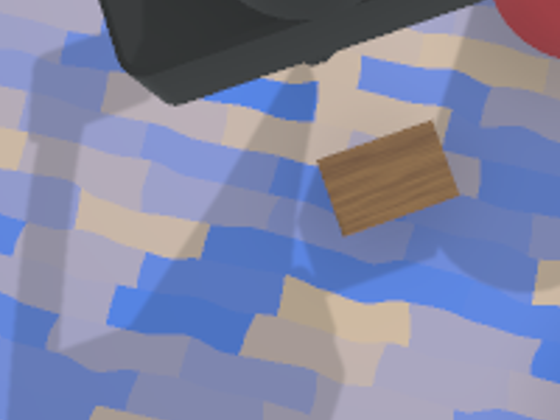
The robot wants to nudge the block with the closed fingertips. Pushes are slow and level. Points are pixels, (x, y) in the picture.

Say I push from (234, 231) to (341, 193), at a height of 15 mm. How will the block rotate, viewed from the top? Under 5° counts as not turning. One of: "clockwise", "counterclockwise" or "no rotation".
no rotation
